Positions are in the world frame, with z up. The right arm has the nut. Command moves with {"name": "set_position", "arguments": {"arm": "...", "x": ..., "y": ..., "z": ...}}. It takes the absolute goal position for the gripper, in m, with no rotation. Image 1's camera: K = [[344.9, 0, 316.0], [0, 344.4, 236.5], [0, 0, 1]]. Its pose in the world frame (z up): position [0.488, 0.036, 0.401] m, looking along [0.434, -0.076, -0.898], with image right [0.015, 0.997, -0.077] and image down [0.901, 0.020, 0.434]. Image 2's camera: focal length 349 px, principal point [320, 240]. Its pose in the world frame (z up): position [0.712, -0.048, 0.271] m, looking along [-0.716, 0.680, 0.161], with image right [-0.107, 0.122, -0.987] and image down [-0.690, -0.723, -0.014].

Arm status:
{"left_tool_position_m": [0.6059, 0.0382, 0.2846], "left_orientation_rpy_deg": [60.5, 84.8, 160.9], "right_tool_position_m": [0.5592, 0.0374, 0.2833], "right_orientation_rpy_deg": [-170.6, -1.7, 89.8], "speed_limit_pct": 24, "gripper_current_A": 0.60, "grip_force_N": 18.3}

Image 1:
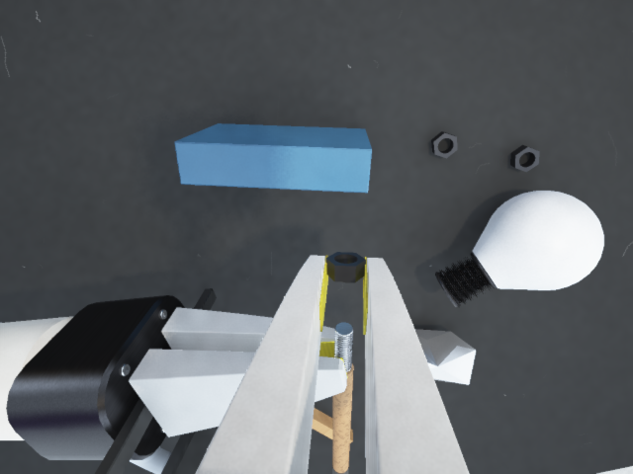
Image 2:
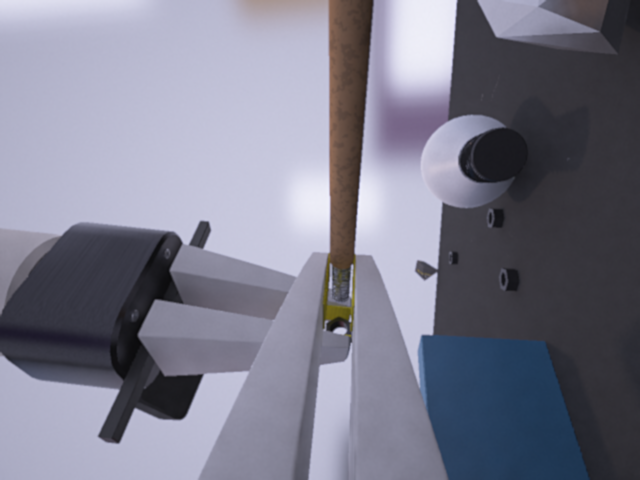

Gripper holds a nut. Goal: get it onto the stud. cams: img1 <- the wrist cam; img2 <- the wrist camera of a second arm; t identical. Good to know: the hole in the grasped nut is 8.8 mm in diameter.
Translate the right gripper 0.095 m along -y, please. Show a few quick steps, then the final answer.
Now at [0.5592, 0.0374, 0.2833]
Move by [0.0000, -0.0950, 0.0000]
x: 0.5592 + 0.0000 = 0.5592
y: 0.0374 - 0.0950 = -0.0576
z: 0.2833 + 0.0000 = 0.2833
Answer: {"name": "set_position", "arguments": {"arm": "right", "x": 0.5592, "y": -0.0576, "z": 0.2833}}

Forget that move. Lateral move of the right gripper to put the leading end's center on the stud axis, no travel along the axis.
{"name": "set_position", "arguments": {"arm": "right", "x": 0.5591, "y": 0.0374, "z": 0.2827}}

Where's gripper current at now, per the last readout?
0.60 A
